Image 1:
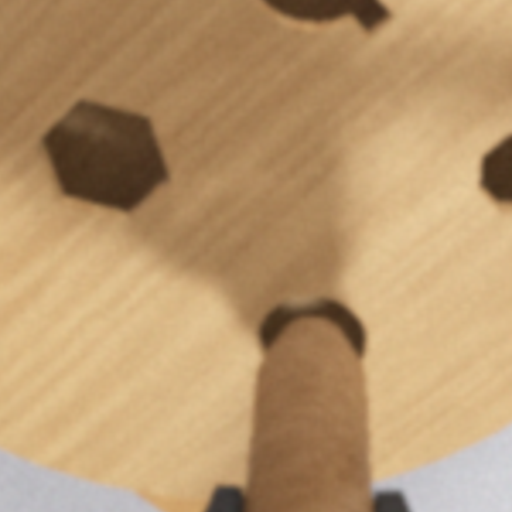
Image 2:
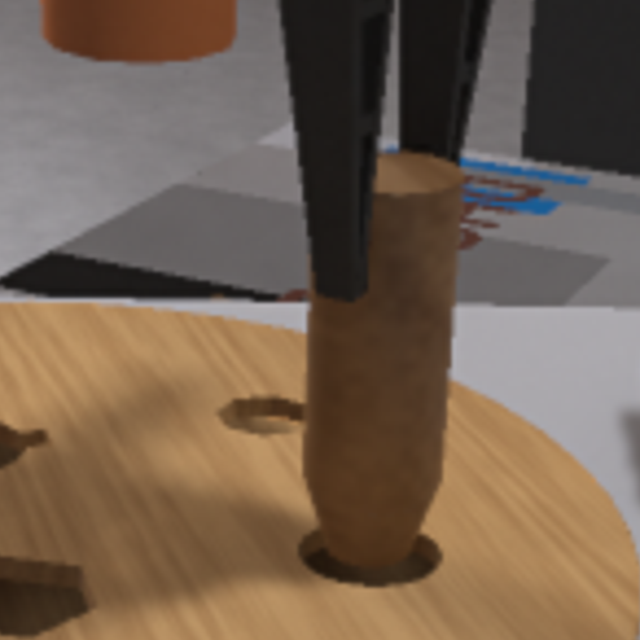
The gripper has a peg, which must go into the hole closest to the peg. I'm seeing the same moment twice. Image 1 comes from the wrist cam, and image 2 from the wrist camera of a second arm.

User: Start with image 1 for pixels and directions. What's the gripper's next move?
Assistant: It's lined up and straight, so guide it straight in.
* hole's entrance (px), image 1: x=312, y=342
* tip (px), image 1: x=312, y=342
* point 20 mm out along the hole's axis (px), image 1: x=310, y=410
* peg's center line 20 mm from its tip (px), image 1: x=310, y=412
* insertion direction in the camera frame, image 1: [-0.04, -0.45, 0.89]
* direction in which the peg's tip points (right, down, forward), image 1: [-0.04, -0.45, 0.89]
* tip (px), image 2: x=368, y=548
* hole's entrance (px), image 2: x=369, y=552
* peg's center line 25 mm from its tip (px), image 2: x=377, y=384
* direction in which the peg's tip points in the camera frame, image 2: [-0.03, 0.89, 0.46]
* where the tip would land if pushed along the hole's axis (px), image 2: x=368, y=552
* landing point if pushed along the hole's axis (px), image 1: x=312, y=340
